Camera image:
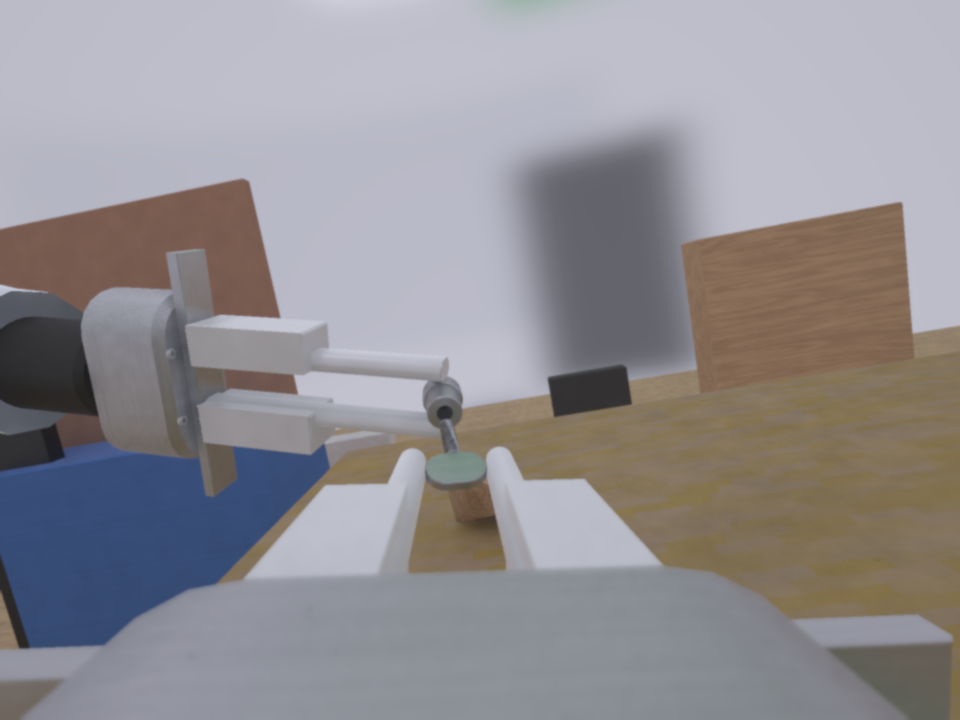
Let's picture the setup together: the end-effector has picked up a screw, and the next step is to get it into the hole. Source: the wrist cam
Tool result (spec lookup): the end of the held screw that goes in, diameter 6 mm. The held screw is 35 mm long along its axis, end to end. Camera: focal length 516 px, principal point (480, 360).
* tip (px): (446, 424)
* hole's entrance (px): (444, 413)
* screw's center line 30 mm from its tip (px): (457, 476)
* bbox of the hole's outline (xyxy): [436, 405, 453, 420]
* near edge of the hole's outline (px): (443, 405)
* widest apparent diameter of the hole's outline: 17 px
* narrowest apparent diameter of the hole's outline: 15 px
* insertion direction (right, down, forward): [-0.12, -0.29, 0.95]
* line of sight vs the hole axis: 23.1 deg
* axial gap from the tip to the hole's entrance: 12 mm
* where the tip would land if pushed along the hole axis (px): (444, 413)
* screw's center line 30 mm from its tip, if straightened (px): (451, 459)
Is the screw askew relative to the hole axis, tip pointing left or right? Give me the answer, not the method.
left
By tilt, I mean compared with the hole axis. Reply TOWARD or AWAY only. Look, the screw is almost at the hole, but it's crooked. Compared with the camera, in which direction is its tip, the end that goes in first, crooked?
TOWARD
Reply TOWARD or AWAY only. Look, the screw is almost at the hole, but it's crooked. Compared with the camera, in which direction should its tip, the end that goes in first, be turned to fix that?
AWAY
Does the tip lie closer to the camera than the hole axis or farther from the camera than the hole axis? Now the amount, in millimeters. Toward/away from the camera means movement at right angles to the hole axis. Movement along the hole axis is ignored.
0 mm
